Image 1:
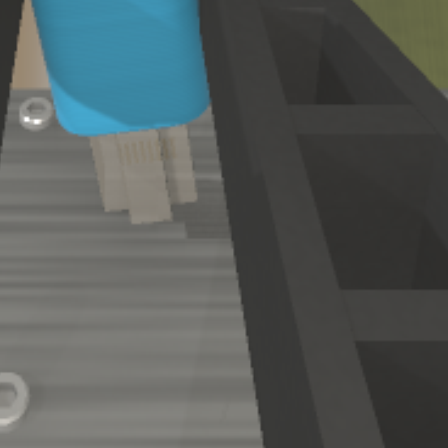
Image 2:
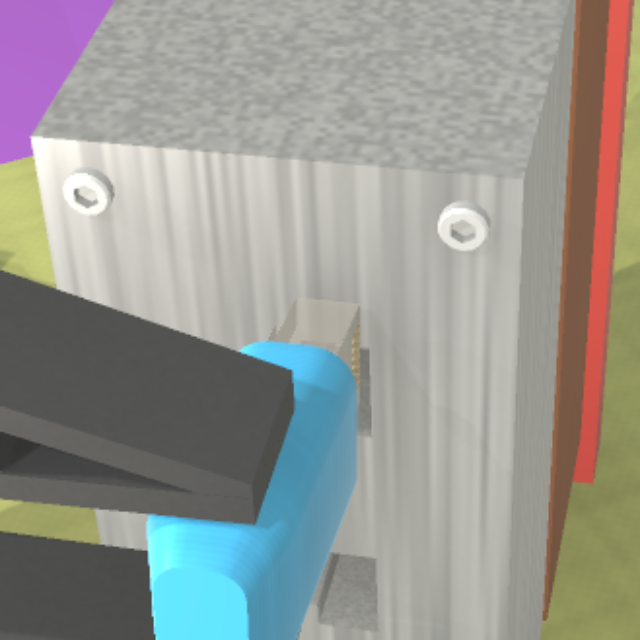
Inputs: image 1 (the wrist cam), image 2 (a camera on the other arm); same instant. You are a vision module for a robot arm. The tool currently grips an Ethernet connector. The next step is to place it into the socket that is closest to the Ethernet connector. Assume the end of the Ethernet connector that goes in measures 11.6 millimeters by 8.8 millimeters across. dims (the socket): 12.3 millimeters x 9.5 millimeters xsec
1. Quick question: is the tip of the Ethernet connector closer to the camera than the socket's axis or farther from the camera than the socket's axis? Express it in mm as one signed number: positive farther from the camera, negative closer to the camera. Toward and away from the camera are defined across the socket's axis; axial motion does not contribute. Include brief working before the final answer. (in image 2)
Image 2: tip at (329, 349), socket at (336, 389)
Image 1: tip at (150, 185), socket at (204, 197)
Let g be the gap along the axis, d the offset away from image 2's camera, and s the offset to the right in image 2
s ≈ -2.2 mm
In image 2 it looks -3.7 mm out along the axis: 0.66 g + 0.75 d + 0.01 s = -3.7
In image 1 it looks -7.0 mm across the axis (right is positive): 0.99 d + 0.14 s = -7.0
Solving: g = 2.1 mm, d = -6.8 mm
So: -6.8
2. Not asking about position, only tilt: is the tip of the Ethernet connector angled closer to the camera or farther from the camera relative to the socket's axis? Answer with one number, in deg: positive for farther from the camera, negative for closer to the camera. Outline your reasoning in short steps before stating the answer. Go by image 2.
Tip at (329, 349)
30 mm back along its center line: (255, 510)
If it were straight, that would be at (258, 549)
The difference has a component of 32.8 px closer to the camera
At about 7.62 px/mm, that's 32.8 / 7.62 = 4.3 mm
Its back end leans asin(4.3 / 30) = 8° that way, so its tip points farther from the camera
So: 8
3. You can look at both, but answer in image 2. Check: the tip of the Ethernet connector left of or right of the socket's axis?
Left
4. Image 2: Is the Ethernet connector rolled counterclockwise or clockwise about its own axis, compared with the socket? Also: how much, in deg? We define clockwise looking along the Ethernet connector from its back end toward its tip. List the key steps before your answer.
Across its tip, its midline runs from (287, 344) to (370, 353)
Matched to the socket, that would run from (287, 344) to (370, 353)
So it's rolled about 0°
So: 0°
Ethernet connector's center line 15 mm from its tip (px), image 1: (133, 93)
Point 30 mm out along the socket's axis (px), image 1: (215, 2)
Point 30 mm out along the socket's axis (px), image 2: (269, 587)
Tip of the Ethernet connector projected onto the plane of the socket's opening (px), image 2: (333, 336)
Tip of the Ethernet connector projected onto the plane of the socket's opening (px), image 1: (149, 197)
